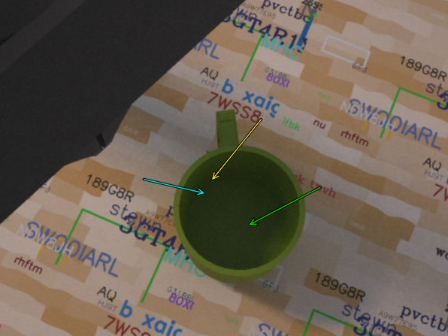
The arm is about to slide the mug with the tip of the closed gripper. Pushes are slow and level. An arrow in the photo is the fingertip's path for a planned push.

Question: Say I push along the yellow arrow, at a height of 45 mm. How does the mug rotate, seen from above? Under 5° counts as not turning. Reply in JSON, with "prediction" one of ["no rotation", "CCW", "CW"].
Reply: {"prediction": "CCW"}
